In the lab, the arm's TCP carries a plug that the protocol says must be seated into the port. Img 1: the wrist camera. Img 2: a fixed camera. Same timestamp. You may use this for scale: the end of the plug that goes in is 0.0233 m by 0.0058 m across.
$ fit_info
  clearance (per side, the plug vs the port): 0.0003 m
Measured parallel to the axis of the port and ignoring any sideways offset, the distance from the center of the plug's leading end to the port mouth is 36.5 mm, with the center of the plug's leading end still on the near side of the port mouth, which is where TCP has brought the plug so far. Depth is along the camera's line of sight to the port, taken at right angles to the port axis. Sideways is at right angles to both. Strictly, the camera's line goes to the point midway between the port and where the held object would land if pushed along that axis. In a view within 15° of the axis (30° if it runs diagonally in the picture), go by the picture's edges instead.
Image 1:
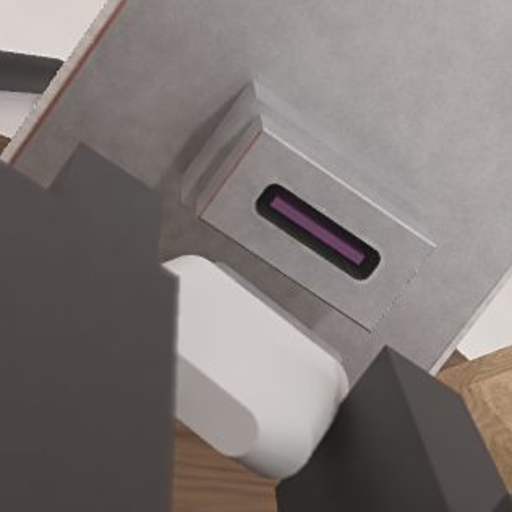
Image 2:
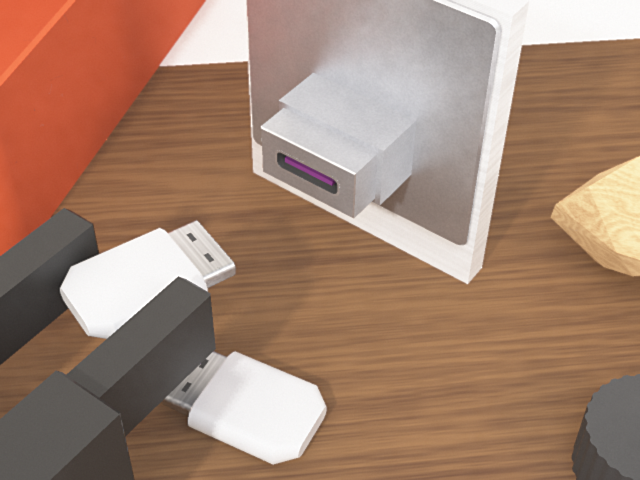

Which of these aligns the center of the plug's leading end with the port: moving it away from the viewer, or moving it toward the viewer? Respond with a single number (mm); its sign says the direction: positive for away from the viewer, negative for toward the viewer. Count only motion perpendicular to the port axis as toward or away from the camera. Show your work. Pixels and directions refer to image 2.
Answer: Image 2: tip at [215, 247], port at [306, 173]
Image 1: tip at [269, 323], port at [318, 232]
Let g be the gap along the axis, d the offset away from image 2's camera, and s the offset downward in image 2
s ≈ -1.5 mm
In image 2 it looks 35.6 mm out along the axis: 0.81 g + 0.59 d = 35.6
In image 1 it looks -10.6 mm across the axis (right is positive): -1.0 d + 0.06 s = -10.6
Solving: g = 36.3 mm, d = 10.5 mm
Answer: -10.5
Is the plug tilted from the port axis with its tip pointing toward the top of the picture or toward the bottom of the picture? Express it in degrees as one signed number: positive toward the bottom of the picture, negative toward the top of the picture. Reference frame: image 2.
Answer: +16
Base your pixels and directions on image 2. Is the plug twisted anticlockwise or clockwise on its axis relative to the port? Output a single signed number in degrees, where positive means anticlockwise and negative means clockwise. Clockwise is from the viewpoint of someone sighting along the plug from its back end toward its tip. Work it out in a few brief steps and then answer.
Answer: Across its tip, its midline runs from [196, 224] to [235, 270]
Matched to the port, that would run from [196, 224] to [235, 270]
So it's rolled about 0°
Answer: 0
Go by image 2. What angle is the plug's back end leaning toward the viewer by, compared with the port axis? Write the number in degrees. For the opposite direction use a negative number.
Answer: -10
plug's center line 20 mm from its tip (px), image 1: [238, 347]
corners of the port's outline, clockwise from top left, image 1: [271, 178], [385, 255], [363, 285], [249, 208]
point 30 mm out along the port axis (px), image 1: [337, 291]
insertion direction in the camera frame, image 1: [-0.04, -0.21, 0.98]
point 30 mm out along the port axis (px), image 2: [246, 226]
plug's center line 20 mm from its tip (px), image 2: [157, 273]
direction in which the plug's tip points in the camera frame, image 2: [0.82, -0.39, 0.42]
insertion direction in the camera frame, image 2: [0.59, -0.57, 0.57]
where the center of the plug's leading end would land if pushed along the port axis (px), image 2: [289, 182]
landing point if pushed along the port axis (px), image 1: [257, 246]
